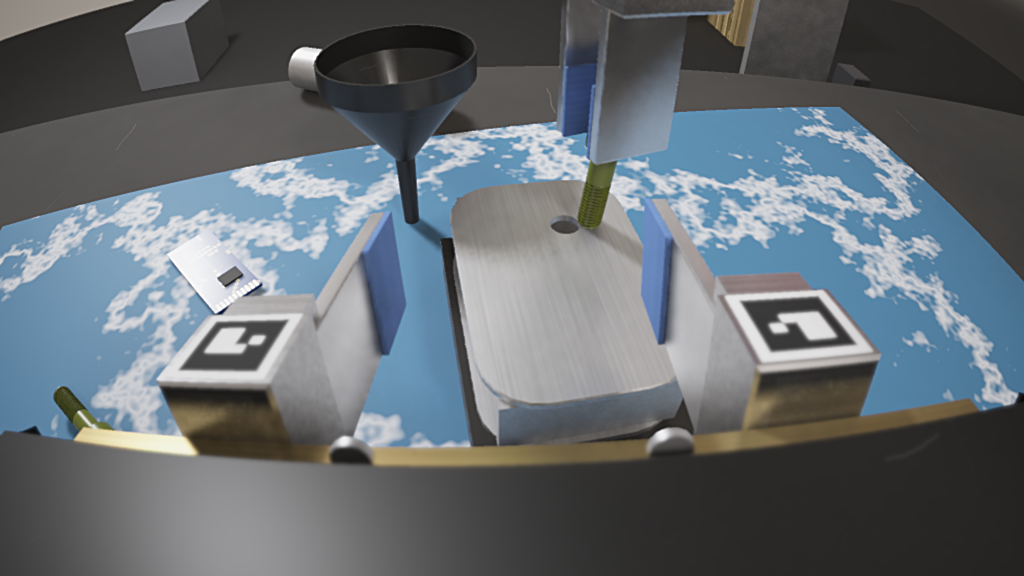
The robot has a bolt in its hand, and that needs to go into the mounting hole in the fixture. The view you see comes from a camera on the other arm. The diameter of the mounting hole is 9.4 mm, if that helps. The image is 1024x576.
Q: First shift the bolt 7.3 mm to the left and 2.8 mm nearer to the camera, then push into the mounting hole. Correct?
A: Not yet. Tilt the bolt's top 4 degrees to the left and 7 degrees further from the camera, pivoting on its bottom. Then make that move, and guide it straight in.
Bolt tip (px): (589, 220)
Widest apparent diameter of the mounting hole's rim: 30 px
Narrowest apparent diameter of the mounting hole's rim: 19 px
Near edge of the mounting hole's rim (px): (563, 233)
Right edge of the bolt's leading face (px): (601, 222)
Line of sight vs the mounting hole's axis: 51 degrees
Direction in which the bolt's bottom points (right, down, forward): [-0.06, 0.61, 0.79]
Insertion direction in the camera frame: [-0.01, 0.71, 0.70]
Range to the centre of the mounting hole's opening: 18.1 cm
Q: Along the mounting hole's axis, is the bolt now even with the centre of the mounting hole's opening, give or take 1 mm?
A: Yes
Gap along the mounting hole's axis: 0.7 mm
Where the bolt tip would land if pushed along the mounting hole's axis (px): (588, 221)
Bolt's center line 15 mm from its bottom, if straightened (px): (594, 181)
